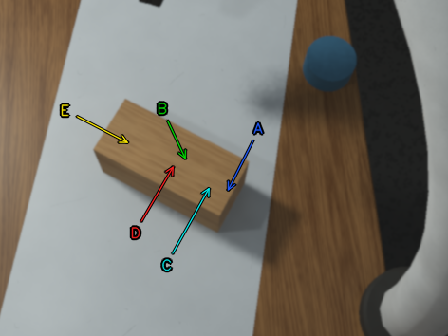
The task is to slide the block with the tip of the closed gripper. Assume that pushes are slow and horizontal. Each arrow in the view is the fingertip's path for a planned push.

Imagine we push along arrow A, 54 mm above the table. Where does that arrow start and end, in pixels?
From (253, 140) to (228, 189)

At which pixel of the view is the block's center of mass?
(172, 166)

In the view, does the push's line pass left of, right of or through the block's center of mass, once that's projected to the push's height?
Right of it

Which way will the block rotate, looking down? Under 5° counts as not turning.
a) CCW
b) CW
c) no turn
b
